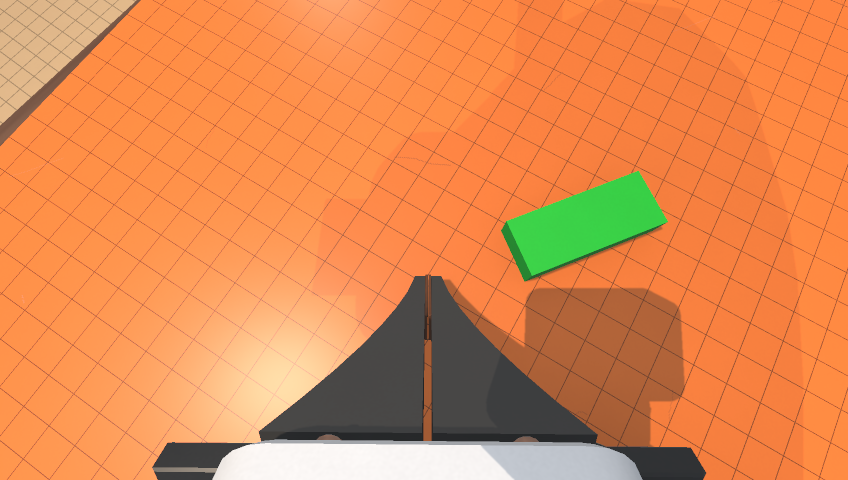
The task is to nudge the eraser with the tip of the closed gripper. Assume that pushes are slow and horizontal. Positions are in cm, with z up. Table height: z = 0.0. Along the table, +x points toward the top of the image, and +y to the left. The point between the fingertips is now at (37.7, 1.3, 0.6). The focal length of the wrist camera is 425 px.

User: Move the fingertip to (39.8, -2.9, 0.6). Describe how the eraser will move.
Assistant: It slides, and turns clockwise by about 10° (seen from above).

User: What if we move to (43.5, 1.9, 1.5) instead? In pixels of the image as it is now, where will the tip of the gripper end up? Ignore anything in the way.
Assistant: (410, 124)

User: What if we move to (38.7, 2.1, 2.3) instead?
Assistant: (401, 243)

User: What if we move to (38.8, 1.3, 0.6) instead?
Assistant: (428, 254)

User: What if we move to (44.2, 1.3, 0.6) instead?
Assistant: (427, 120)
